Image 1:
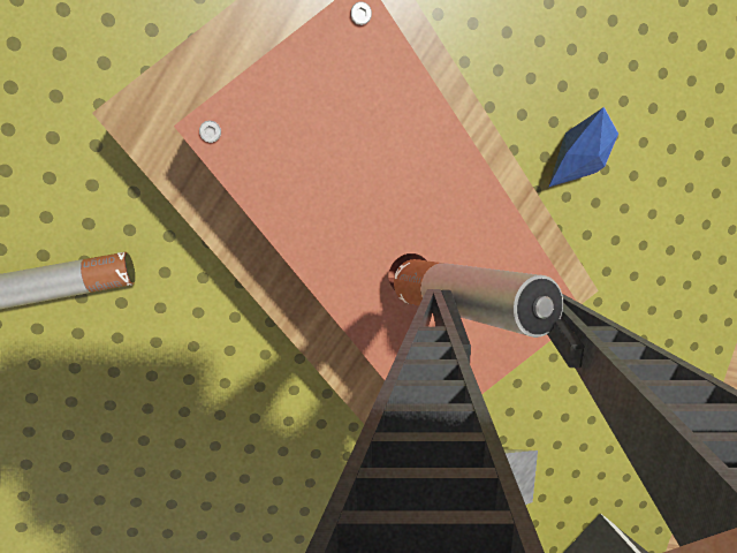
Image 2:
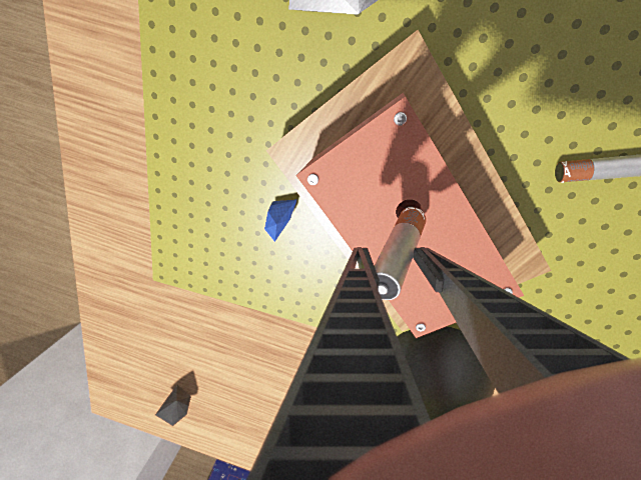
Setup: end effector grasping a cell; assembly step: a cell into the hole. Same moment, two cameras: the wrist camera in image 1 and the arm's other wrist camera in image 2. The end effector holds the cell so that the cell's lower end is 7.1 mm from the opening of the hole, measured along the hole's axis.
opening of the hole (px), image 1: (410, 274)
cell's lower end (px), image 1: (413, 281)
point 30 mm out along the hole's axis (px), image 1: (448, 310)
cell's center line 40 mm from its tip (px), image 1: (524, 303)
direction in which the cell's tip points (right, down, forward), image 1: [-0.41, -0.09, 0.91]
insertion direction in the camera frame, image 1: [-0.19, -0.24, 0.95]
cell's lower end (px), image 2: (412, 218)
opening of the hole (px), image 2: (409, 211)
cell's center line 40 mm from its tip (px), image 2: (386, 279)
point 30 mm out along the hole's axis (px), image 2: (413, 243)
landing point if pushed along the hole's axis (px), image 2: (411, 212)
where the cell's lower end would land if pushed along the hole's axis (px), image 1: (405, 274)

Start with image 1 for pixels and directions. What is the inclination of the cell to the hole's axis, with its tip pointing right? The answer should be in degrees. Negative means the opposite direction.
-13.7

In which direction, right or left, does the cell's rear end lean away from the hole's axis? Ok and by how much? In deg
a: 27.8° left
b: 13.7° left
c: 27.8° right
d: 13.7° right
d

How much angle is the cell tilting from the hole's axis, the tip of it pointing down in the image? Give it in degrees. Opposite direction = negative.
7.7

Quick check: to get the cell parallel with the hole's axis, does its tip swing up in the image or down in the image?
up

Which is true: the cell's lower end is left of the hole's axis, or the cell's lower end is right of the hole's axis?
left

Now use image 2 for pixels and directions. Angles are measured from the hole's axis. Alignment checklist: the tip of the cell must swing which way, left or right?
left
